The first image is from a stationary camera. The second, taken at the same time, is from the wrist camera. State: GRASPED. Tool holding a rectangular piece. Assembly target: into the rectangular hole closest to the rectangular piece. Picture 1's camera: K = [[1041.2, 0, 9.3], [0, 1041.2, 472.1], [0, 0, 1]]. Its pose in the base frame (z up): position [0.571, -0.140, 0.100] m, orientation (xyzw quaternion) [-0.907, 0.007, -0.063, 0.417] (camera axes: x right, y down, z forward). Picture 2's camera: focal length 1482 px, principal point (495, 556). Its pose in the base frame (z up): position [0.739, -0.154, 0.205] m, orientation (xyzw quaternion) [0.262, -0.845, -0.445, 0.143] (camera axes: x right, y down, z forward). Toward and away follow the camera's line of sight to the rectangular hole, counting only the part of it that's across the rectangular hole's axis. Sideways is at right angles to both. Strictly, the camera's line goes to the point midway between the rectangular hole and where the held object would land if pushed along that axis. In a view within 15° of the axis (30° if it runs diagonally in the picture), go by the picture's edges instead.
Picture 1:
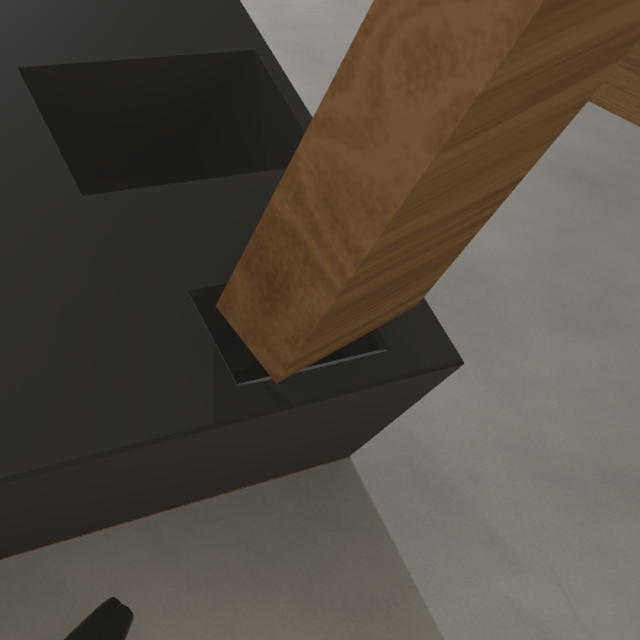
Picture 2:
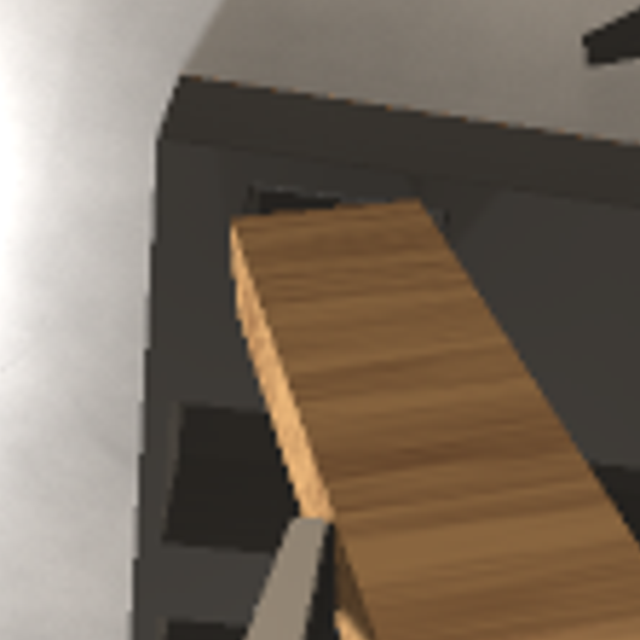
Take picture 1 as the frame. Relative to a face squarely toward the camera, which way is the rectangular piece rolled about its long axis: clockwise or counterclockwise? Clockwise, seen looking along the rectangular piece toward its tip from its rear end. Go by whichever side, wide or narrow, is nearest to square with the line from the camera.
clockwise
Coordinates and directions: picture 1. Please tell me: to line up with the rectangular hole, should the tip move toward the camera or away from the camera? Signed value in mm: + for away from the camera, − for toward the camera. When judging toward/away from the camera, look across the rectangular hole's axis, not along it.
-2
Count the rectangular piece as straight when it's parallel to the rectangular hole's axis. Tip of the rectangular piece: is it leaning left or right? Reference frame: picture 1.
Right.
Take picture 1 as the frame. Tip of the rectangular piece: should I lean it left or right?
Left.
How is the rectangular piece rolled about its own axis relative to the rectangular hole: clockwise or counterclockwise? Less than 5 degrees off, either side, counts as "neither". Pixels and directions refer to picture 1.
counterclockwise
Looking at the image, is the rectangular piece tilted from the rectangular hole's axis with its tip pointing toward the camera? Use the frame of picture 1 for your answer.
no
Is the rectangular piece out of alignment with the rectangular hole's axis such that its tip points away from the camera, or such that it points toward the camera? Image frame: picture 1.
away
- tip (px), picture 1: (317, 305)
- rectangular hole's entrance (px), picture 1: (290, 321)
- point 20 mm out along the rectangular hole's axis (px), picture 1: (349, 256)
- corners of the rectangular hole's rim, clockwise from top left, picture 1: (193, 294), (336, 267), (383, 346), (239, 381)
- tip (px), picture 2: (328, 257)
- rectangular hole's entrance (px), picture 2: (343, 252)
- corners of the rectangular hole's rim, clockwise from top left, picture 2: (253, 188), (444, 215), (429, 312), (244, 288)
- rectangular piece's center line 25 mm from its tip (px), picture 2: (354, 314)
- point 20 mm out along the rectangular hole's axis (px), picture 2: (343, 292)
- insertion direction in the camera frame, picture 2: [-0.09, -0.53, 0.84]
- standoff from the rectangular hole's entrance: 5 mm
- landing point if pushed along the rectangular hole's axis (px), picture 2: (328, 247)
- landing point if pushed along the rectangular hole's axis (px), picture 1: (303, 320)
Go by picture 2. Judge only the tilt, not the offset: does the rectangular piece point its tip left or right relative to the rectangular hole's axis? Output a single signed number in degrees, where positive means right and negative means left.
-11.1
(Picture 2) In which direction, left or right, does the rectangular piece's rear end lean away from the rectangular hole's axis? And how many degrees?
11.1 degrees right
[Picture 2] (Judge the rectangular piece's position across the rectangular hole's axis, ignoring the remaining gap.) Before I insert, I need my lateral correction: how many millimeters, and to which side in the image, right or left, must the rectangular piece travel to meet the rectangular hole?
3 mm, right
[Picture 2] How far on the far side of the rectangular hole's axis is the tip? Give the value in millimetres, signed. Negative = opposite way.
-1
